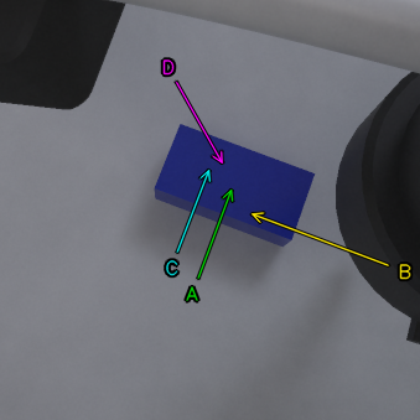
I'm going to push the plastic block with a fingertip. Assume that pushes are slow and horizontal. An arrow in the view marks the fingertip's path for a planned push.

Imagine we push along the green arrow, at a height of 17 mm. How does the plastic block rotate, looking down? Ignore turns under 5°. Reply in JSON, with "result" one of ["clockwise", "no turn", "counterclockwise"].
{"result": "no turn"}
